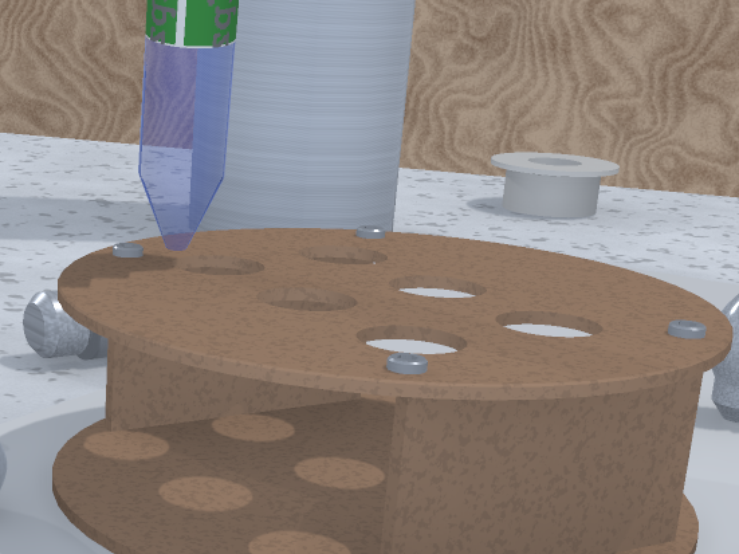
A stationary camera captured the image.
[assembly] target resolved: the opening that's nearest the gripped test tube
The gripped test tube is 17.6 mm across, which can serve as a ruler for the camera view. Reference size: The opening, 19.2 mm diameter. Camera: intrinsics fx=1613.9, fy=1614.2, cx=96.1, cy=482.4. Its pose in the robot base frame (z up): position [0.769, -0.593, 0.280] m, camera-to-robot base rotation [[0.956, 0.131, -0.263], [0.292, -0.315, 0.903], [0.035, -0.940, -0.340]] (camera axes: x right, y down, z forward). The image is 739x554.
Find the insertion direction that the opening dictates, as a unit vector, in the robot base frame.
[0.00, 0.00, -1.00]

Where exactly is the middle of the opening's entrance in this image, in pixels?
[218, 265]

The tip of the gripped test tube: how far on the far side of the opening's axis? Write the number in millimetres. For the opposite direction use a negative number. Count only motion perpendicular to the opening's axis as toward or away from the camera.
3.6

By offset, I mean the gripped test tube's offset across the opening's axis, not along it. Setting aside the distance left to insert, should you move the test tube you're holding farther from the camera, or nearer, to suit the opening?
Nearer

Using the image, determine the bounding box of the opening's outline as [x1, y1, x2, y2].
[172, 255, 264, 275]

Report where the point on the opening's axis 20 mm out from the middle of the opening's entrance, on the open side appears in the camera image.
[224, 167]

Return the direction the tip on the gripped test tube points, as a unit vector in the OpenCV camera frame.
[-0.04, 0.87, 0.49]

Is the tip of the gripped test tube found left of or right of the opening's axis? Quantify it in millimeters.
left, 8.9 mm

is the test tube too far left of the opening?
yes

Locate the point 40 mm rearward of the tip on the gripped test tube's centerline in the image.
[189, 54]

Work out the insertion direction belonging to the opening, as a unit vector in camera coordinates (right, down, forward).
[-0.04, 0.94, 0.34]

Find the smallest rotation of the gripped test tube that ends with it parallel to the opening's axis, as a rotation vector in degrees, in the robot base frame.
[-9, -3, 0]

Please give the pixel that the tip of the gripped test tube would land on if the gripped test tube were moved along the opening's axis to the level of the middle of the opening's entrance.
[175, 259]

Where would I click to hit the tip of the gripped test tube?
[176, 247]

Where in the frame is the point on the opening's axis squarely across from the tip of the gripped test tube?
[219, 252]

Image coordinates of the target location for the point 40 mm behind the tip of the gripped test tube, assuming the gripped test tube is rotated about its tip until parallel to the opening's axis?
[186, 48]

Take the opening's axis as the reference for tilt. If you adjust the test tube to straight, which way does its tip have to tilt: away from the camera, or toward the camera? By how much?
Toward the camera, 9 degrees

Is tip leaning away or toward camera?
away

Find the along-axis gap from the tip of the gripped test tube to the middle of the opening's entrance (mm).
2.6 mm

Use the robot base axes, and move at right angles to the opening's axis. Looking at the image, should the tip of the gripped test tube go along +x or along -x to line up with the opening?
+x
